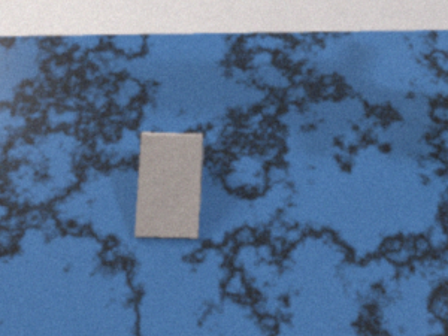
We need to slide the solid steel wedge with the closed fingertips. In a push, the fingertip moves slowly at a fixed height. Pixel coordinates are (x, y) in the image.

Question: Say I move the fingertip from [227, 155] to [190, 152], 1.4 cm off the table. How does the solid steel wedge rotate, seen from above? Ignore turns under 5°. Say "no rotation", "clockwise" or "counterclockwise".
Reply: counterclockwise
